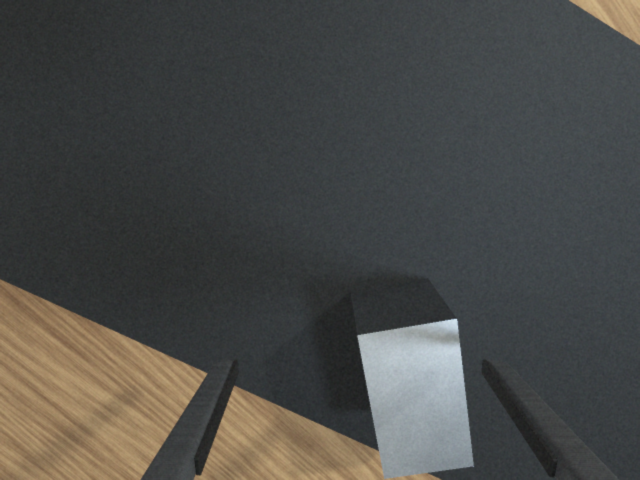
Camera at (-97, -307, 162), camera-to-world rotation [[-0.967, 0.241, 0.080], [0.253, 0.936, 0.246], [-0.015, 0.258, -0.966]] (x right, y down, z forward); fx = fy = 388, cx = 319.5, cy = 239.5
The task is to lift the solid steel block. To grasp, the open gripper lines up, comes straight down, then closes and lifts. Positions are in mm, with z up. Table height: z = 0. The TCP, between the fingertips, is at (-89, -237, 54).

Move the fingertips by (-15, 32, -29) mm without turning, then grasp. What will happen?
It's held firmly, and lifts cleanly.
